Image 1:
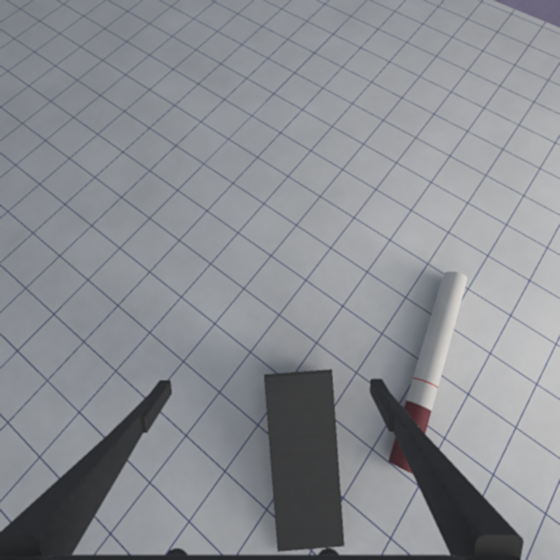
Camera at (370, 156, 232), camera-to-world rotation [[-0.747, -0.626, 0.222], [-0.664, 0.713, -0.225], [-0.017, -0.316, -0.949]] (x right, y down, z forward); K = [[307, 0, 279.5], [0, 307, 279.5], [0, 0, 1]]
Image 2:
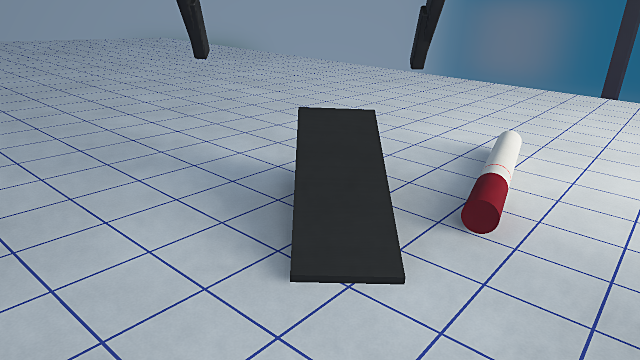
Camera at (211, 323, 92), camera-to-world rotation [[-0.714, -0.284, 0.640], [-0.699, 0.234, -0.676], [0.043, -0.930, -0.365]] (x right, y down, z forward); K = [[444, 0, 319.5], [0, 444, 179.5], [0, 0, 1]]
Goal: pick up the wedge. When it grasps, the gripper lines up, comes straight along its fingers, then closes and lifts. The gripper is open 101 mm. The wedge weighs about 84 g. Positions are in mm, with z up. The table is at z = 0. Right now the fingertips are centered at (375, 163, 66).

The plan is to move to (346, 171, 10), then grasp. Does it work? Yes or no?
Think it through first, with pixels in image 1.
Open fingertips: (221, 425) and (374, 424)
Their height above the table: 10 mm
Way in: clear.
The fingers overlap it by 18 mm from their tips.
Width at the pads: 41 mm
Once gripped, the pads press on it head-on.
Weight: about 84 g
Center of mass: (301, 432)
The pads can hold that.
Answer: Yes
